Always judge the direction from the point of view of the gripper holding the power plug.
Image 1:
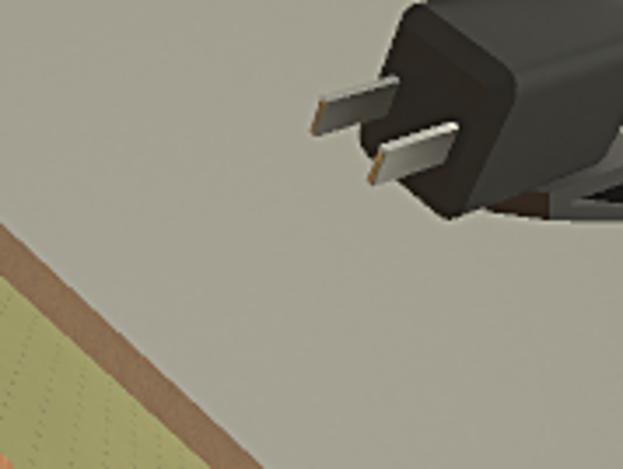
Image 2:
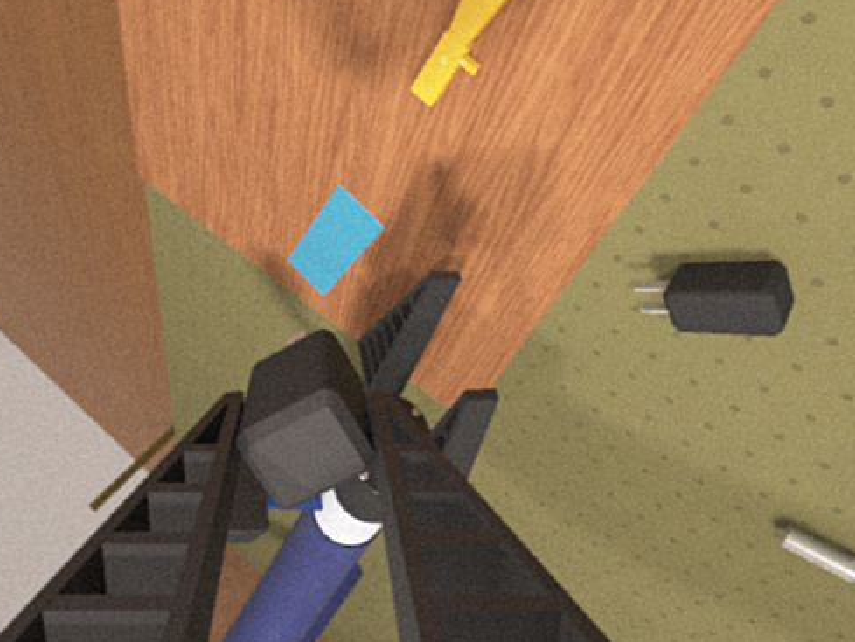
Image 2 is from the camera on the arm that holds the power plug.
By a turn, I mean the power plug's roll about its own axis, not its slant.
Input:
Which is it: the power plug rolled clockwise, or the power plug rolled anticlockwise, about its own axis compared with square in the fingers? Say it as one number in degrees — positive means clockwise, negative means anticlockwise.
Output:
-30
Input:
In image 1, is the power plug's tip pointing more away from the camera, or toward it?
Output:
toward
